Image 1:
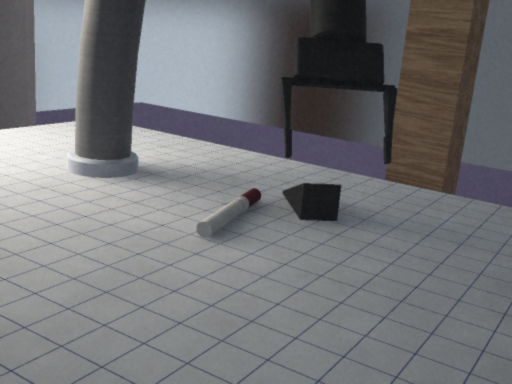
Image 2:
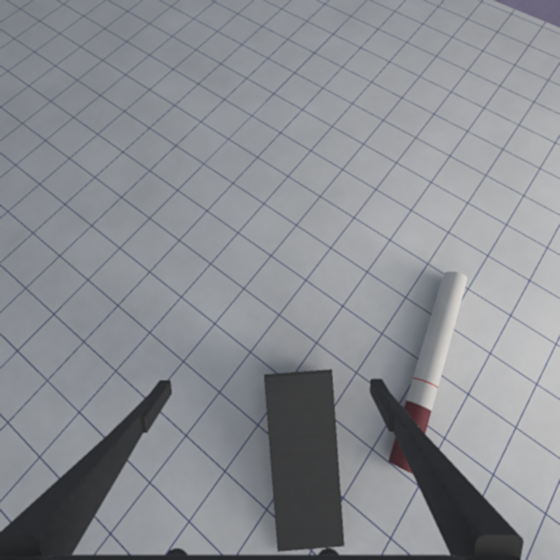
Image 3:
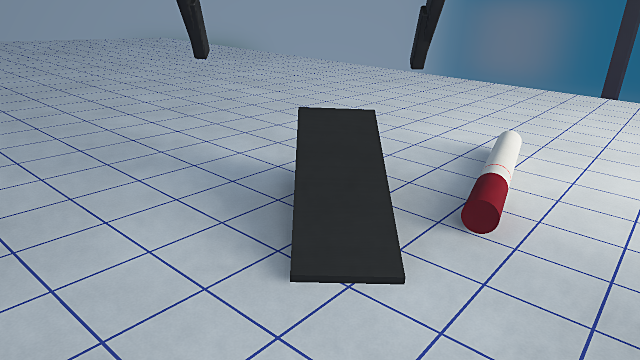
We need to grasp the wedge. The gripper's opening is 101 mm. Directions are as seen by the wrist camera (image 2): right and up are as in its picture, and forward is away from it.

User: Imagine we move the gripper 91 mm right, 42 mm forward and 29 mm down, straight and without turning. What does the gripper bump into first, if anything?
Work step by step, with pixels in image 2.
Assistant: Path of the gripper's tip: (270, 386) to (413, 408)
Height above the table: 66 mm to 16 mm
After 63 mm, a finger hits the wedge at (269, 407).
Answer: The wedge

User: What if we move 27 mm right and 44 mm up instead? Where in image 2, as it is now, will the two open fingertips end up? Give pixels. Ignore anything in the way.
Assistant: (225, 301) and (423, 299)

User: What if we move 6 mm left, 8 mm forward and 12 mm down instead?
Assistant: (166, 405) and (354, 404)

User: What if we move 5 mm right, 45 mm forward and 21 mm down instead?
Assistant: (204, 394) and (357, 393)
